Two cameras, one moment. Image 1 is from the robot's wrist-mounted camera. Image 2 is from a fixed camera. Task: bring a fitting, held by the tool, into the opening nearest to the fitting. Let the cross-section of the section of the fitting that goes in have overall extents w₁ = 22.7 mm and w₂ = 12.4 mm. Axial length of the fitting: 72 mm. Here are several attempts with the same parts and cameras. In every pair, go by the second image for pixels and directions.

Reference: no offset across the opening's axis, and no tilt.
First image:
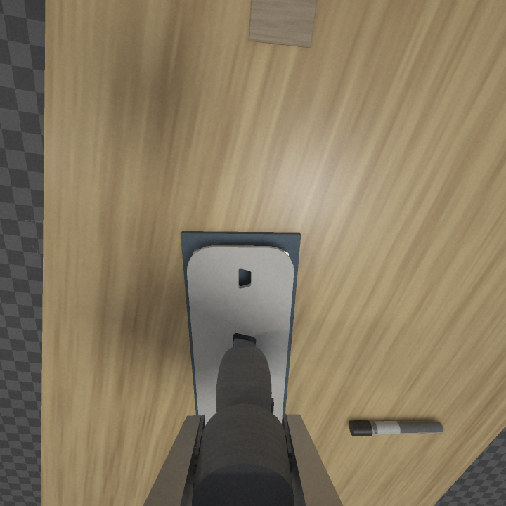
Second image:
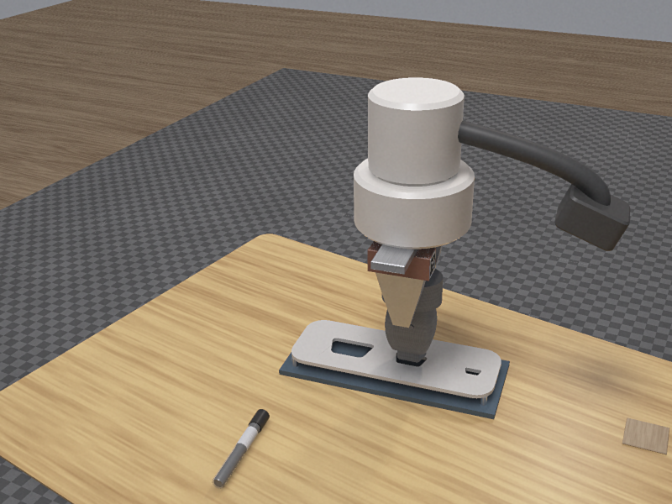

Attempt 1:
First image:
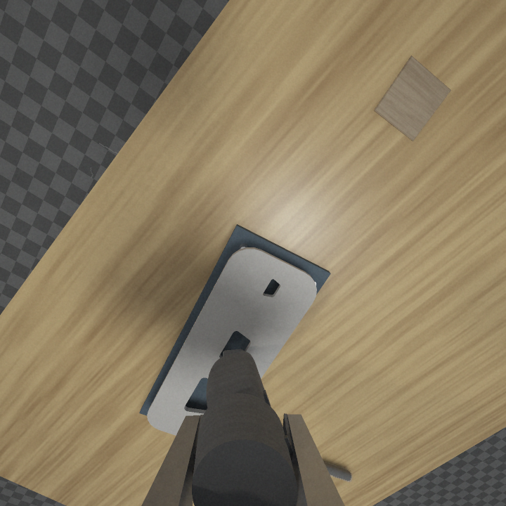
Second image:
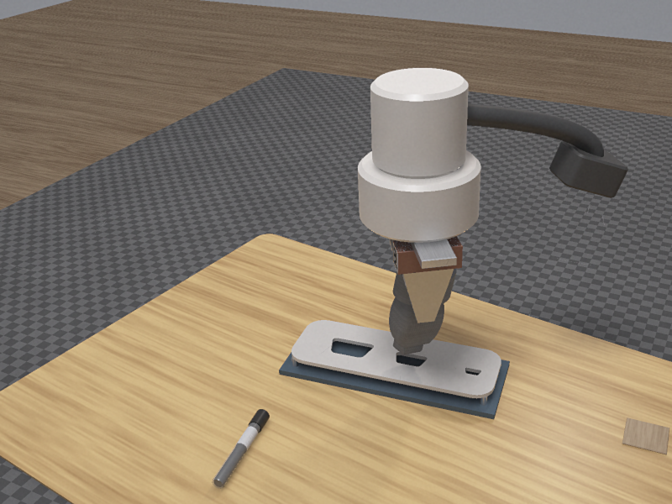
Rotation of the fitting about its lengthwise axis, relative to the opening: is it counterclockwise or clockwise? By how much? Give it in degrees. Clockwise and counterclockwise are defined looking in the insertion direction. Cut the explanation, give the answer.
counterclockwise, 44 deg
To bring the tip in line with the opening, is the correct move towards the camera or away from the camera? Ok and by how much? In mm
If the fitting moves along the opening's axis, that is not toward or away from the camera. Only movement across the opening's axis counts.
away, 1.8 mm
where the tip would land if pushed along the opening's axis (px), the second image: (408, 360)

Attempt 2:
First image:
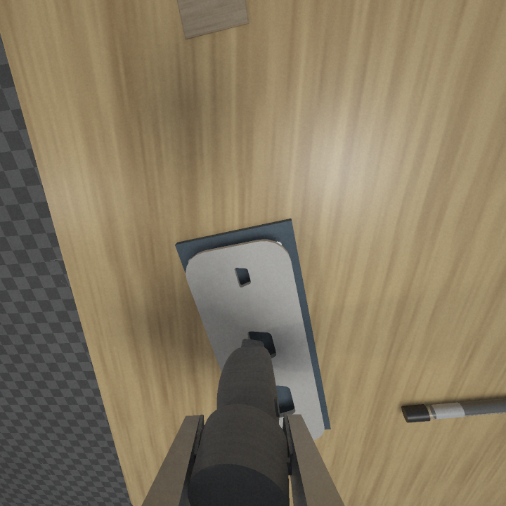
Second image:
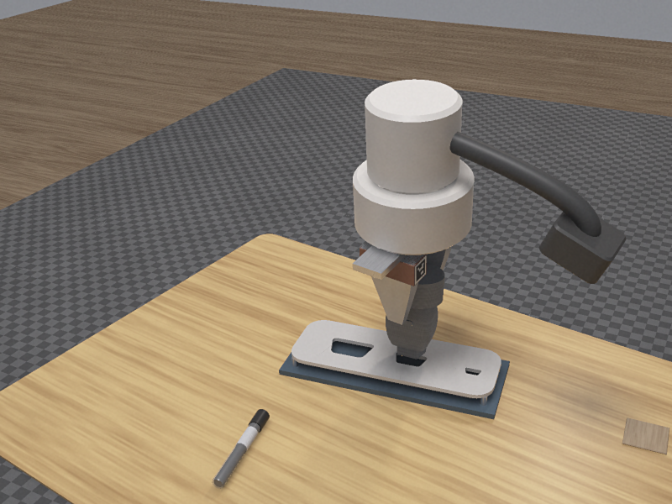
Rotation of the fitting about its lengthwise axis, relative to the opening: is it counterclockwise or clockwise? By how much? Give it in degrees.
clockwise, 4 deg
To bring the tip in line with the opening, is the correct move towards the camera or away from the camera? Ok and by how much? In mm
towards, 5.1 mm
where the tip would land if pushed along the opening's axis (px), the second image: (409, 355)

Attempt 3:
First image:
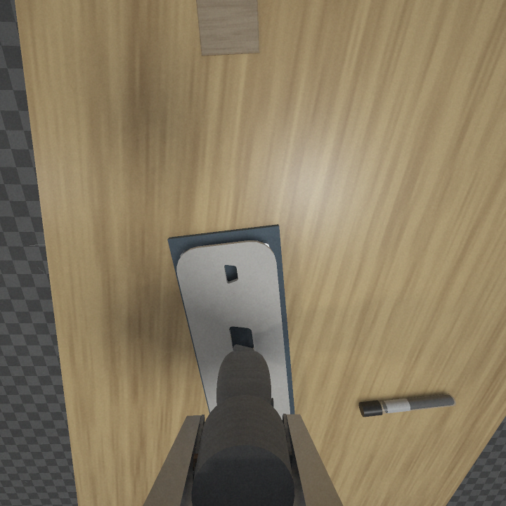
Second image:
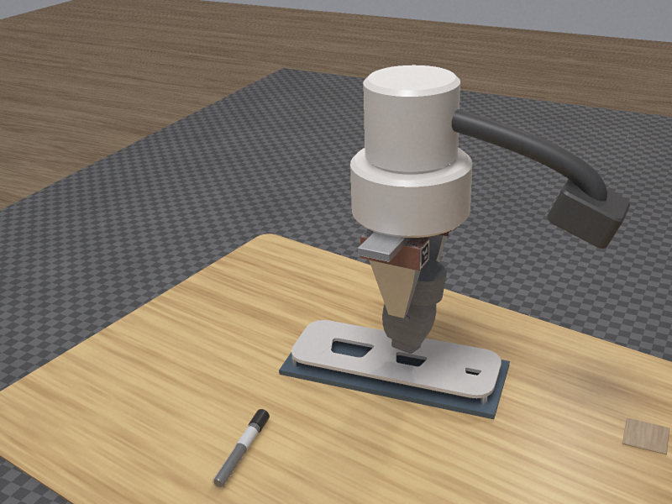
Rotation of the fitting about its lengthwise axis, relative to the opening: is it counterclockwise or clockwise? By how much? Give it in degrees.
clockwise, 8 deg
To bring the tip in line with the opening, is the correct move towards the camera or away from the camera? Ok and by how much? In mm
towards, 0.4 mm
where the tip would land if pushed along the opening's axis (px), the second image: (404, 359)
